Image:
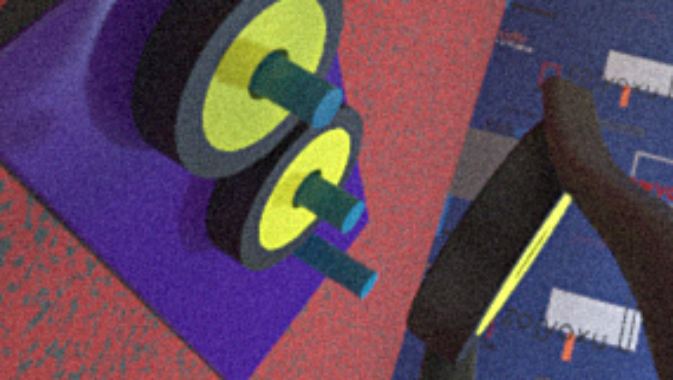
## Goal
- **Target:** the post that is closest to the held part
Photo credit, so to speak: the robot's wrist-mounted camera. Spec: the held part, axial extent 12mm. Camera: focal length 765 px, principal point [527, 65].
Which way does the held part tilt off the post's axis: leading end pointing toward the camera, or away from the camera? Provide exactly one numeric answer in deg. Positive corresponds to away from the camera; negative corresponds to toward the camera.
-3

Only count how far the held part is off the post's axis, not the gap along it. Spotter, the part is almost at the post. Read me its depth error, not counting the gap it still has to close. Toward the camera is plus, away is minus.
-2 mm

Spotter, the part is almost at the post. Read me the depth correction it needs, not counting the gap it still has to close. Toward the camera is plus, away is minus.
+2 mm

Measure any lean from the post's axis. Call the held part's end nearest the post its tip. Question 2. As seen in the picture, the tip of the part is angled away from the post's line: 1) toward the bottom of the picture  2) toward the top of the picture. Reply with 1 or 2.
2

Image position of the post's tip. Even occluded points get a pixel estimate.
[328, 108]

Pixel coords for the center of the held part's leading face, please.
[482, 218]

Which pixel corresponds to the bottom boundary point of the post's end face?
[315, 128]

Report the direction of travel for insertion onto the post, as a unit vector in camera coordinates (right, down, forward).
[-0.86, -0.46, 0.22]

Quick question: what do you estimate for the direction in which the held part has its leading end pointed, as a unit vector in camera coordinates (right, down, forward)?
[-0.82, -0.53, 0.19]

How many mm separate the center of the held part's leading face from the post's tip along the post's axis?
39 mm

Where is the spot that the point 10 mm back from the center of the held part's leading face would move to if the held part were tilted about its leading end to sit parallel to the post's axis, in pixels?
[526, 244]

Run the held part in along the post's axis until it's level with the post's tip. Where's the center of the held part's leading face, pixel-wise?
[322, 124]

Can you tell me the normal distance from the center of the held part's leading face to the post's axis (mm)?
4 mm
